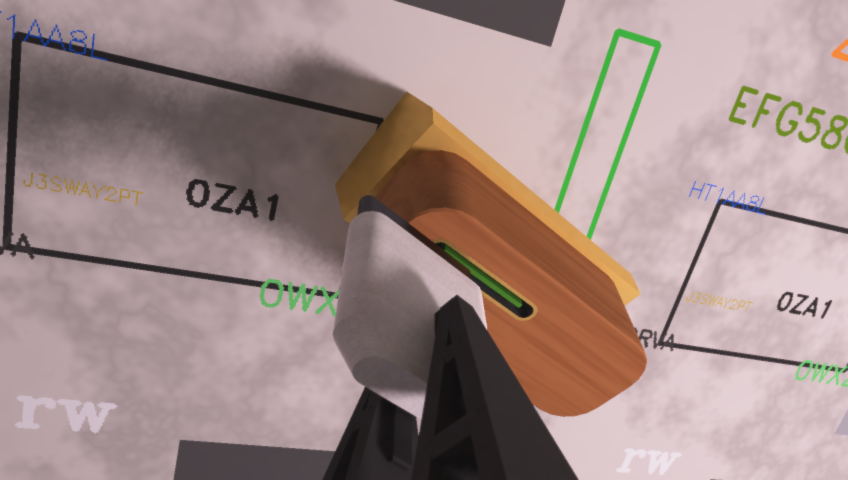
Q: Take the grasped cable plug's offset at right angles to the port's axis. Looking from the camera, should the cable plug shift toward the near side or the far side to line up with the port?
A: Far side
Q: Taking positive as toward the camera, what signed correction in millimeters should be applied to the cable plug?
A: -16.2 mm
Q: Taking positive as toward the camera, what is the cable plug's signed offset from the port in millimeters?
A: +16.2 mm
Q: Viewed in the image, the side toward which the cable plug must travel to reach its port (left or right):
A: Right
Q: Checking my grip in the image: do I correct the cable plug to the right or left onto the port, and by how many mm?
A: Right, 15.2 mm
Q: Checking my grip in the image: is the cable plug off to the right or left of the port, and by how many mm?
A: Left, 15.2 mm
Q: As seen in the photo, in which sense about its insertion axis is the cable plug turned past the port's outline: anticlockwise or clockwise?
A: clockwise
